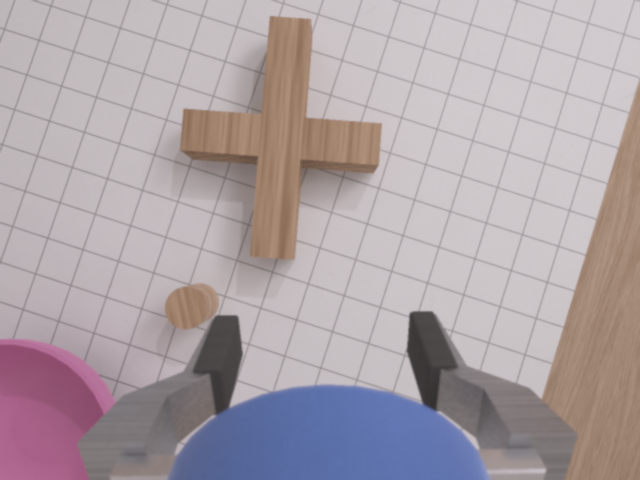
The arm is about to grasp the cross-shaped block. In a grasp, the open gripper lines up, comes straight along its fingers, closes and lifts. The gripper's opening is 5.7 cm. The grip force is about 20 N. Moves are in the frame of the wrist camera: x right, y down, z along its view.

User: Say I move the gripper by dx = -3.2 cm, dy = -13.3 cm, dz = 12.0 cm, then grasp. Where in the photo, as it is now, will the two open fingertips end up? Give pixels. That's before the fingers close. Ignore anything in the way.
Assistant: (225, 80) and (316, 78)

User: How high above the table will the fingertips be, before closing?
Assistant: 4.2 cm

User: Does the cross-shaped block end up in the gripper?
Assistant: No
